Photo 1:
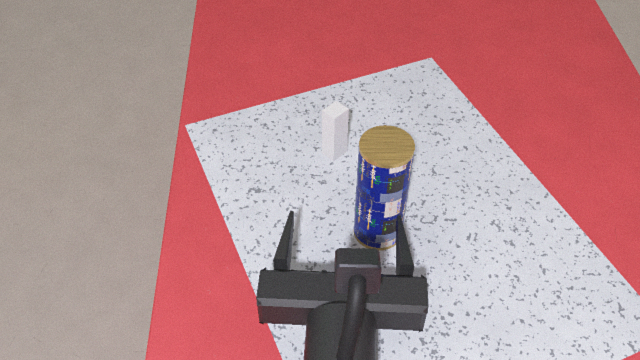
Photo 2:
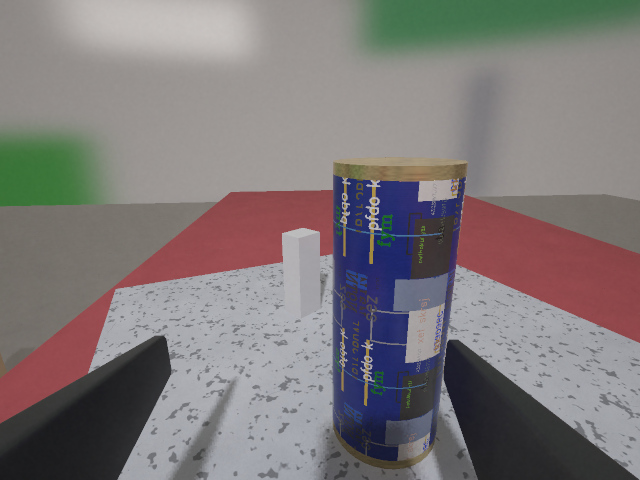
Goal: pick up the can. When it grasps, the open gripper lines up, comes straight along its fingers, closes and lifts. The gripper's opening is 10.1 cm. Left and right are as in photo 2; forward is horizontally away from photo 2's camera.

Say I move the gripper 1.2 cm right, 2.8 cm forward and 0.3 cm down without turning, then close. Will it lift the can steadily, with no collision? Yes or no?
No

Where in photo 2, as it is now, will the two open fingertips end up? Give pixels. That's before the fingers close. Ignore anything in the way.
(223, 321) and (449, 324)

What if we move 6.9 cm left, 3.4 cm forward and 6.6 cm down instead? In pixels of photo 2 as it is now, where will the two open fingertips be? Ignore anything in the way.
(84, 421) and (275, 426)

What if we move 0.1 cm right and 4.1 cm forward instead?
(207, 302) and (417, 304)

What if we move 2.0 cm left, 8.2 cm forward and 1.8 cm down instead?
(198, 297) and (360, 298)

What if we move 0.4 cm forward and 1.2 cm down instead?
(179, 374) and (438, 379)

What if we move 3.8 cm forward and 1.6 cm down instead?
(207, 333) and (413, 336)

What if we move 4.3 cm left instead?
(52, 355) and (324, 359)
